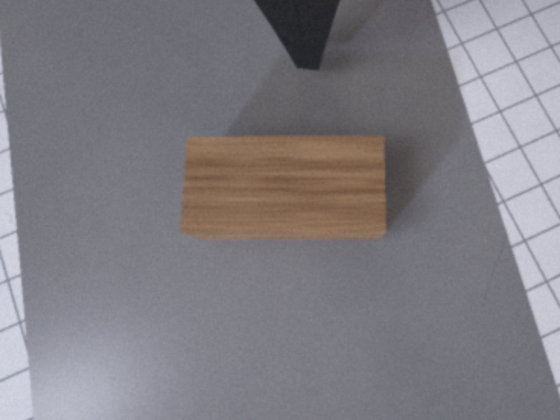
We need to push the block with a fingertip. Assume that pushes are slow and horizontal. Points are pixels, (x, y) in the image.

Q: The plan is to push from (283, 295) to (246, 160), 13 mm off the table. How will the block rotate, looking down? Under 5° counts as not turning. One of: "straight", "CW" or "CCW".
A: CW
